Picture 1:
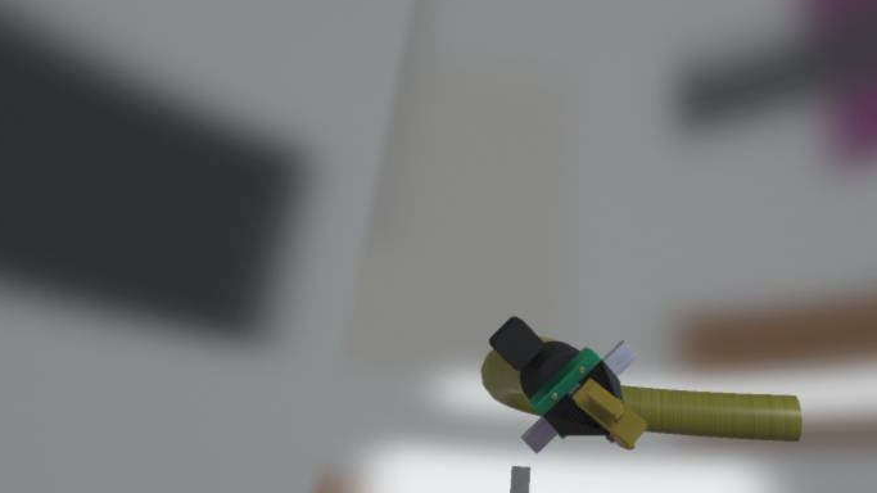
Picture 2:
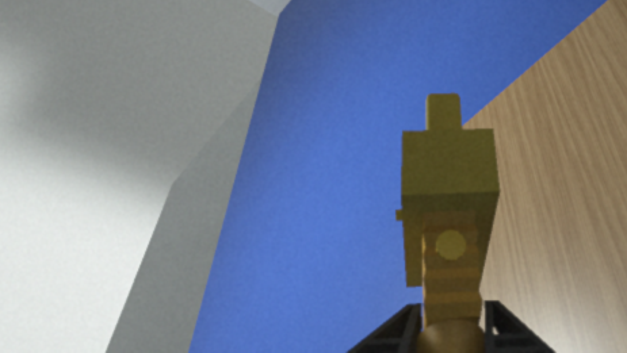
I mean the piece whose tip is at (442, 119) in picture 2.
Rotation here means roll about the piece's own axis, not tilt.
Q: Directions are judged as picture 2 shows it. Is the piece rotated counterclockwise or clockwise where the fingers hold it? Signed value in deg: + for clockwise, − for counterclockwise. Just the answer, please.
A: 5.7
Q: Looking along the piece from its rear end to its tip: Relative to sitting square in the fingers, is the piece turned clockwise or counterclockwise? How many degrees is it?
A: clockwise, 5.7 deg
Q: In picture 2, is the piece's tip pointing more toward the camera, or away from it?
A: away
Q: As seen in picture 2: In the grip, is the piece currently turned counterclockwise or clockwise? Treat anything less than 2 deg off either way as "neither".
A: clockwise
